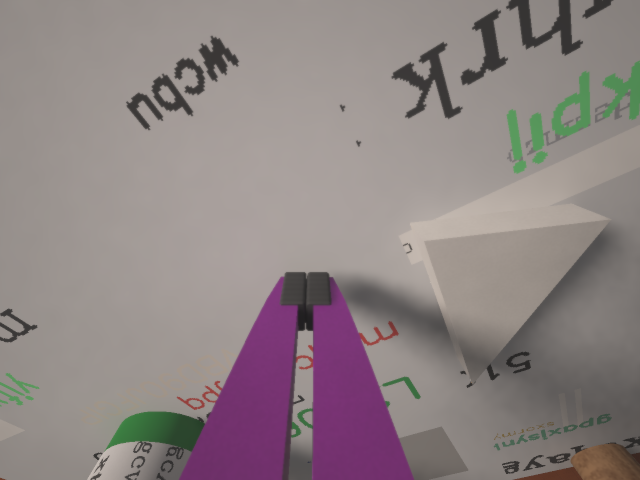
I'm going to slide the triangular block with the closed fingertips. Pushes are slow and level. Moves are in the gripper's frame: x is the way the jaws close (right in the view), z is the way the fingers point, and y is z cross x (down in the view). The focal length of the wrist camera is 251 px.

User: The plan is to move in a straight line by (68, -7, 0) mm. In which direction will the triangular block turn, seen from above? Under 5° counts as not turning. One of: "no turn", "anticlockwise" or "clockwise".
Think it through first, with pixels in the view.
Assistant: The push goes from (307, 285) to (492, 270).
In the view, it goes mostly right.
The center of mass is at (486, 284). Projected to the push's height, it's at (489, 287).
The push's line passes above the center of mass.
Pushing right, above the center of mass, turns it clockwise.
Answer: clockwise
